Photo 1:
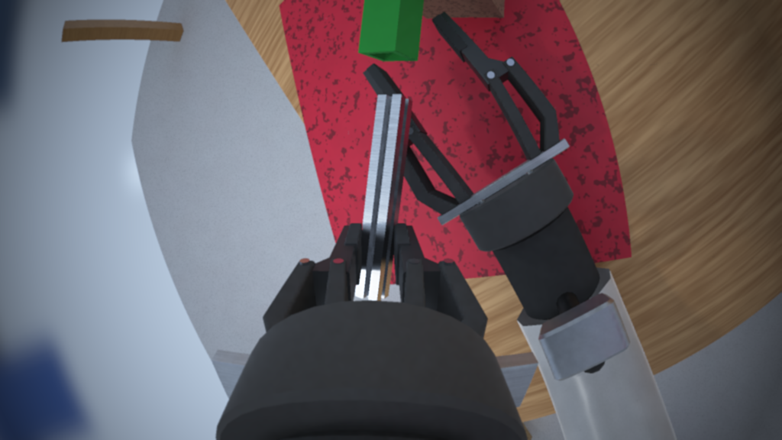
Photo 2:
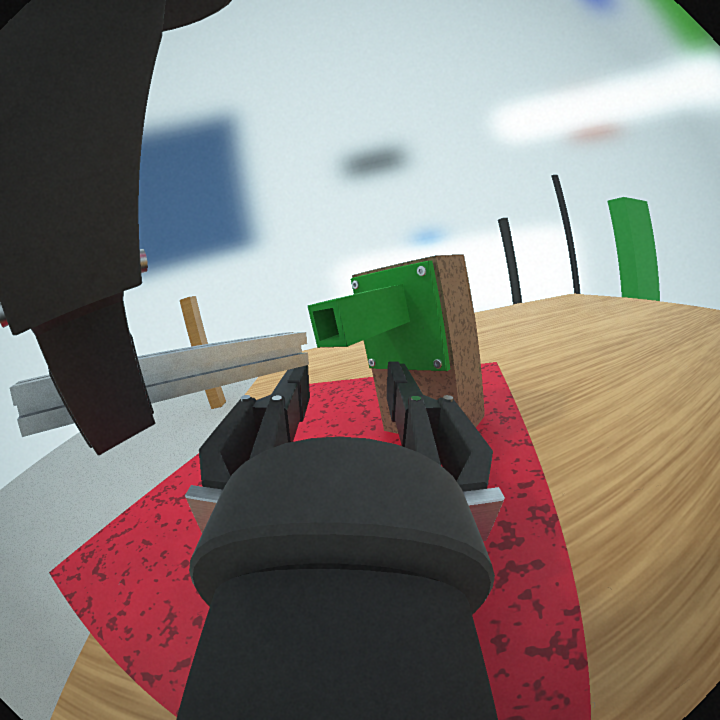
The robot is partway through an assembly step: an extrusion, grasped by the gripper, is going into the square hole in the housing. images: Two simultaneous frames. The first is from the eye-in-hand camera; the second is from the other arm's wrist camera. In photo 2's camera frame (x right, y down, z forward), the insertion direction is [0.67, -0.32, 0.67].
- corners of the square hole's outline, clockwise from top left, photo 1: (367, 54), (392, 52), (408, 59), (384, 60)
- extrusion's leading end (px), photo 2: (297, 347)
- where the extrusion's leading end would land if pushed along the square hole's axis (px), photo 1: (399, 58)
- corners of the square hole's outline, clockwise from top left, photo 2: (312, 311), (332, 307), (340, 339), (319, 341)

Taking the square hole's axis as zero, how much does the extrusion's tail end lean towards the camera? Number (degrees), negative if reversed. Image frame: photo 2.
6

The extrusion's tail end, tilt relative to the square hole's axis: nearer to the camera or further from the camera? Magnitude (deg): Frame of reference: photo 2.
6° nearer

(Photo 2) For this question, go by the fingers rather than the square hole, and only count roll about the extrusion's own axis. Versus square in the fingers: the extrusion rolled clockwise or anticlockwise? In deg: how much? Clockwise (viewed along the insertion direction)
30° anticlockwise
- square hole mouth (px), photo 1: (388, 56)
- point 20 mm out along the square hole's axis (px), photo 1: (385, 89)

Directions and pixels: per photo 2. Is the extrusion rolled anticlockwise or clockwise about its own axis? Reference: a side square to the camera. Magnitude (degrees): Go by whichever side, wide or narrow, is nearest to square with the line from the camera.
9° clockwise
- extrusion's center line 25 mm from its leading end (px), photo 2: (252, 356)

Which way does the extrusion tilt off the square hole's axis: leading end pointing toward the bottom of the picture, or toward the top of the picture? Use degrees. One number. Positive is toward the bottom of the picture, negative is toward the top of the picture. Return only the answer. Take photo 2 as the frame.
8

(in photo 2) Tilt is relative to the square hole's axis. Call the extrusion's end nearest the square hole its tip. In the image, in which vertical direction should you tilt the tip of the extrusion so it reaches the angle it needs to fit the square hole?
Up
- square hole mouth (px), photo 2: (325, 325)
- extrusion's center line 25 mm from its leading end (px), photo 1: (390, 139)

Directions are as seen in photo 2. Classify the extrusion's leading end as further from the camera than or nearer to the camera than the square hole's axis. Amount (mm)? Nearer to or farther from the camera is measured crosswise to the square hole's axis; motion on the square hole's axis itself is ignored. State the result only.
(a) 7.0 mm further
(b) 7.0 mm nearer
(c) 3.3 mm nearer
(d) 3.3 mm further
c

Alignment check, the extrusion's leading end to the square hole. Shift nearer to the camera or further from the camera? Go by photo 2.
further
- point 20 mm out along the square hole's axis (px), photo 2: (296, 334)
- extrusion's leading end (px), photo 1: (395, 98)
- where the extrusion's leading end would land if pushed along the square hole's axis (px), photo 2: (333, 334)

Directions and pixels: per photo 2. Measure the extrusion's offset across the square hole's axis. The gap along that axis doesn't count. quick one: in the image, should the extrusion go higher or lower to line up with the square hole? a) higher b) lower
a

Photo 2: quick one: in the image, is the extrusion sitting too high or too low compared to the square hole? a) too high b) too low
b

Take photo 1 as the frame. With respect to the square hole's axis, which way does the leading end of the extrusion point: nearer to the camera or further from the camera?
further

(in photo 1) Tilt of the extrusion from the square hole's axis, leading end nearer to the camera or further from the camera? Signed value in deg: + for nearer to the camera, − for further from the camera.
-10
